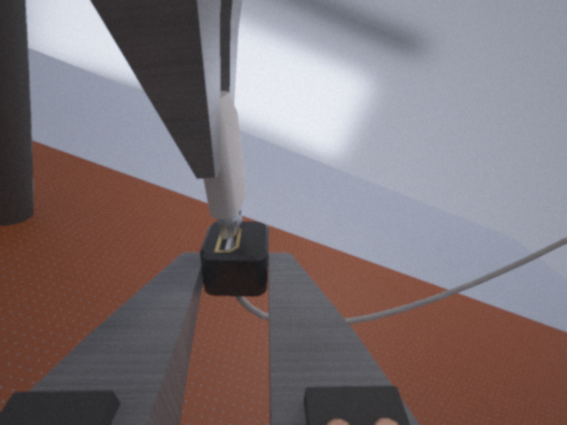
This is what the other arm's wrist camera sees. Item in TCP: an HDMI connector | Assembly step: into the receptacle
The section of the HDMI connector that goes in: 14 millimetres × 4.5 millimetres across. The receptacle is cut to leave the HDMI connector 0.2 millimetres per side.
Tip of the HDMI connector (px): x=232, y=227
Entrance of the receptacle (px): x=229, y=237
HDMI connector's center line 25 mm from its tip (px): x=222, y=159
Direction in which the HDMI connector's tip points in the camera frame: [0.04, 0.83, 0.55]

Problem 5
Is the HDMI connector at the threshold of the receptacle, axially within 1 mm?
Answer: Yes
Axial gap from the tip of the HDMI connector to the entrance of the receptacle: 1 mm
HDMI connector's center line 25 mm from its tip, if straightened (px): x=229, y=157
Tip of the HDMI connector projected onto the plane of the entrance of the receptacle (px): x=232, y=229

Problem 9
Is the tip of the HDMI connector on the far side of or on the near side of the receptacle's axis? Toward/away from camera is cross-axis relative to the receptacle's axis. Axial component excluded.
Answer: Far side

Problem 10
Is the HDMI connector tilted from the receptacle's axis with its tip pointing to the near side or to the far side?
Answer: Far side

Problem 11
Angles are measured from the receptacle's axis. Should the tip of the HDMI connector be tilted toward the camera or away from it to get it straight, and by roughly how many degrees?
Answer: Toward the camera, 3.2°

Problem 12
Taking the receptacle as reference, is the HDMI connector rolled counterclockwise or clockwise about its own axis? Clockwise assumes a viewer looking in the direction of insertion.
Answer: Clockwise

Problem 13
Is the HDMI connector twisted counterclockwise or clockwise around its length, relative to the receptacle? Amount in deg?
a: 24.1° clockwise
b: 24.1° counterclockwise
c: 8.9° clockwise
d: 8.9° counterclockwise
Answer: c

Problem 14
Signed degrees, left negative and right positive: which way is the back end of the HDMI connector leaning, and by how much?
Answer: -4.8°

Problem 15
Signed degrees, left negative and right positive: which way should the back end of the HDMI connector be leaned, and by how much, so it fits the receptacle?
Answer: +4.8°

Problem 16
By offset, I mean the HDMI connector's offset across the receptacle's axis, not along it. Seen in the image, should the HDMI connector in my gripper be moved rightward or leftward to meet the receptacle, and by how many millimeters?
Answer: Leftward, 1 mm

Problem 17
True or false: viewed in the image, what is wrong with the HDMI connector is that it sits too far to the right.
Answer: True
